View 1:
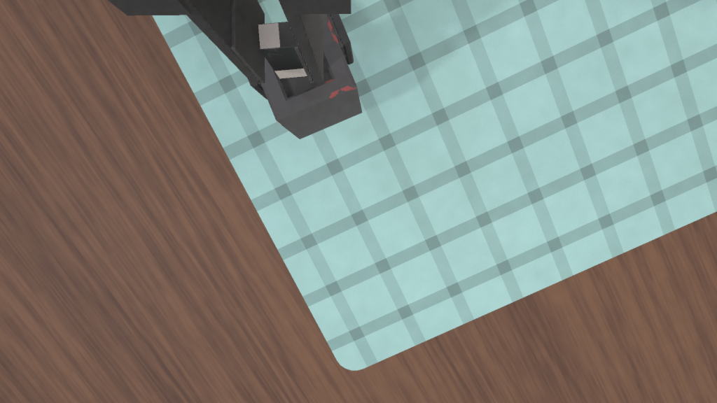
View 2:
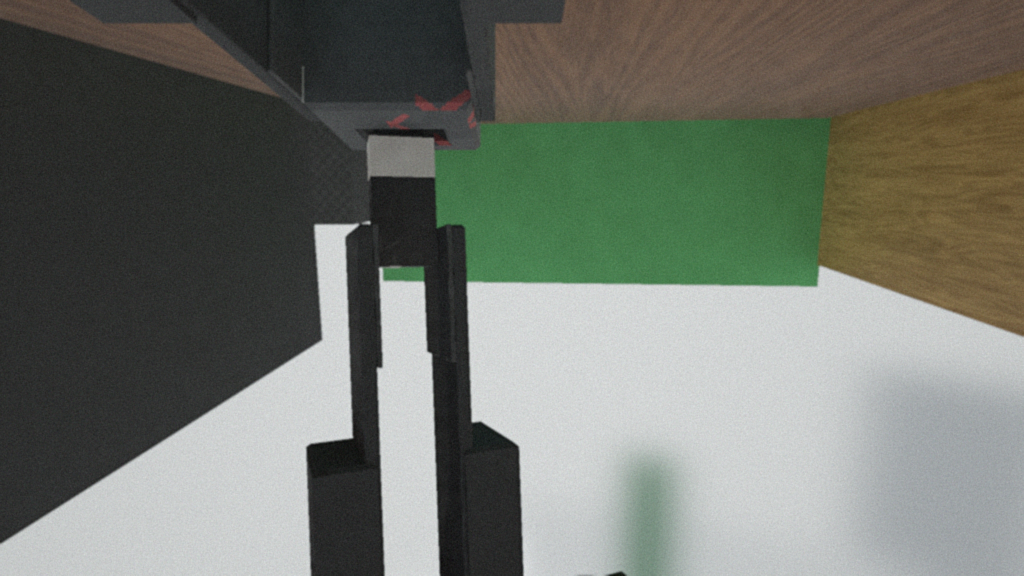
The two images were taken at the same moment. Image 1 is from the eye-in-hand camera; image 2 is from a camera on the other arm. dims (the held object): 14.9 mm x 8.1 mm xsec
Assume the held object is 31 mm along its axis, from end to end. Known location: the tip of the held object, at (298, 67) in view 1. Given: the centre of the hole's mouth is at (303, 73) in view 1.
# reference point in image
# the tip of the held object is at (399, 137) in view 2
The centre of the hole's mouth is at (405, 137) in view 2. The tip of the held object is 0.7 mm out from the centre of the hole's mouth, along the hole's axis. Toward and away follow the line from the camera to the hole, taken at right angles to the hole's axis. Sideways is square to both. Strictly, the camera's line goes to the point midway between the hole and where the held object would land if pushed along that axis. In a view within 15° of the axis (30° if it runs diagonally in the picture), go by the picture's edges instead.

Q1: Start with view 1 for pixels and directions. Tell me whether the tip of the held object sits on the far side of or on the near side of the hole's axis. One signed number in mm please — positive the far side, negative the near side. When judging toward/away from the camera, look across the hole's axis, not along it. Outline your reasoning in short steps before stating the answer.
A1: View 1: leading end at (298, 67), hole at (303, 73)
View 2: leading end at (399, 137), hole at (405, 137)
Let g be the gap along the axis, d the offset away from view 1's camera, and s the offset to the right in view 1
s ≈ -0.5 mm
In view 1 it looks 2.9 mm out along the axis: 0.36 g + 0.93 d = 2.9
In view 2 it looks 0.0 mm out along the axis: 0.96 g - 0.25 d - 0.09 s = 0.0
Solving: g = 0.7 mm, d = 2.8 mm
So: 2.8

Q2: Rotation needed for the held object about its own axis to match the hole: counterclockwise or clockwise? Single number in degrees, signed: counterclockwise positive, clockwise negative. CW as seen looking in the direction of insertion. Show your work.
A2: Across its leading end, its midline runs from (279, 69) to (317, 65)
Matched to the hole, that would run from (280, 74) to (315, 60)
So it's rolled about 18° clockwise
So: 18

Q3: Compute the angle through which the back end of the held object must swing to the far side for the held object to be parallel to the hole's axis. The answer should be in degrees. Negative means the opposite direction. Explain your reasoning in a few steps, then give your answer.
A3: If it were straight, the held object would be seen about 22° from end-on
It's seen about 20° from end-on
Its back end leans 22 - 20 = 2° to the near side, so its leading end points to the far side
So: 2

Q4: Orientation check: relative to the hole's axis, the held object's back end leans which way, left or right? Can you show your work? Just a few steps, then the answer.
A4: Leading end at (298, 67)
30 mm back along its center line: (282, 36)
If it were straight, that would be at (278, 35)
The difference has a component of 2.9 px right
At about 3.16 px/mm, that's 2.9 / 3.16 = 0.9 mm
Its back end leans asin(0.9 / 30) = 2° that way, so its leading end points left
So: Right

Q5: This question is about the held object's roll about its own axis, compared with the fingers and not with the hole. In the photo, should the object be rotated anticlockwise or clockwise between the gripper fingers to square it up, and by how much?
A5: It should be rotated 5° clockwise between the fingers.
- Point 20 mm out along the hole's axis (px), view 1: (292, 54)
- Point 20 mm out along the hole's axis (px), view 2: (405, 219)
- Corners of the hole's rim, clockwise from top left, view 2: (359, 130), (442, 130), (448, 144), (372, 144)
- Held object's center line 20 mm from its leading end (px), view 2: (402, 221)
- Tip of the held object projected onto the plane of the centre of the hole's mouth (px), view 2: (399, 134)
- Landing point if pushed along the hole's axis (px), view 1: (298, 67)
